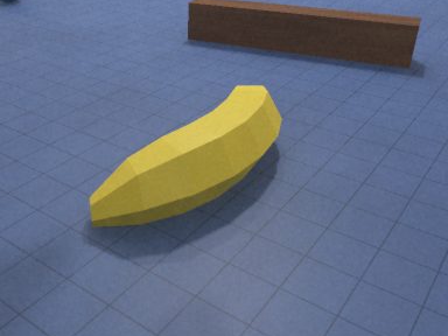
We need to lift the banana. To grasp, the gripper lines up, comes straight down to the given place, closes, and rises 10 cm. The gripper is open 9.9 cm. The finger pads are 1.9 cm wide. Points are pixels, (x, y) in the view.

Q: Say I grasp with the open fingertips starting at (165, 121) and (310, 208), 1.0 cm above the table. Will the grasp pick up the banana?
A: Yes
